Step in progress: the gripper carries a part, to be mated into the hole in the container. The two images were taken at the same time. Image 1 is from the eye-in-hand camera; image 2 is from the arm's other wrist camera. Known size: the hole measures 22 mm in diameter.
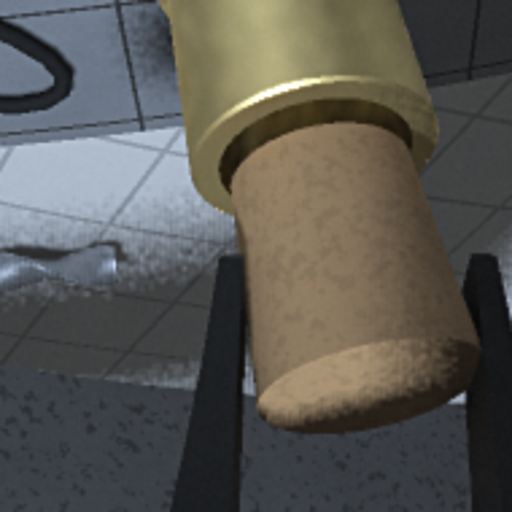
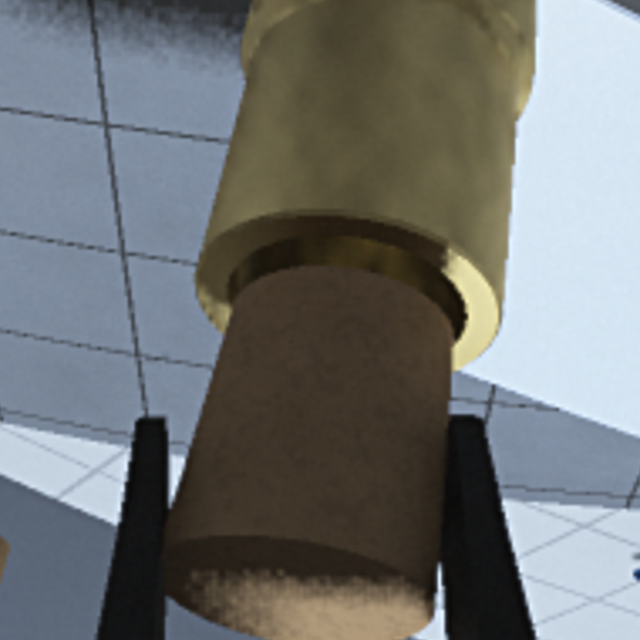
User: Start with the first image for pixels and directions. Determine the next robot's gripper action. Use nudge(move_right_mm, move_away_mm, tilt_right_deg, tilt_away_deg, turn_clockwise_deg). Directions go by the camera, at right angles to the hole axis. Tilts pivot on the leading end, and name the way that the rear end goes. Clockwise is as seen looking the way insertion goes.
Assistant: nudge(0.0, 0.0, 0, 0, 0)
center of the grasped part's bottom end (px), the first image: [321, 178]
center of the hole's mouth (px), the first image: [316, 159]
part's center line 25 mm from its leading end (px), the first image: [370, 379]
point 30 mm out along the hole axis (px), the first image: [375, 400]
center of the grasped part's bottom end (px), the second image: [341, 332]
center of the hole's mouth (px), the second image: [346, 308]
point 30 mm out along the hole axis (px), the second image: [290, 609]
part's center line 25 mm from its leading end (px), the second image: [294, 582]
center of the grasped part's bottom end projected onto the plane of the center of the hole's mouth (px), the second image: [345, 308]
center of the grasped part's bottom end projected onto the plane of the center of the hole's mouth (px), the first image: [317, 159]
